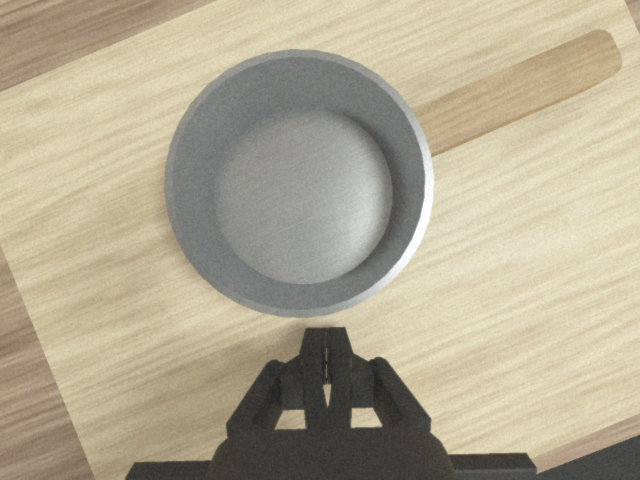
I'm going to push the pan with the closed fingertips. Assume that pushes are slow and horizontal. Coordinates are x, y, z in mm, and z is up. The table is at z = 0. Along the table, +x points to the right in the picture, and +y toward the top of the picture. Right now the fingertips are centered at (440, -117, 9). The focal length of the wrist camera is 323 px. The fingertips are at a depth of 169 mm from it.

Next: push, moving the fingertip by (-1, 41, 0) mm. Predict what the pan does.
It slides along with almost no turn.
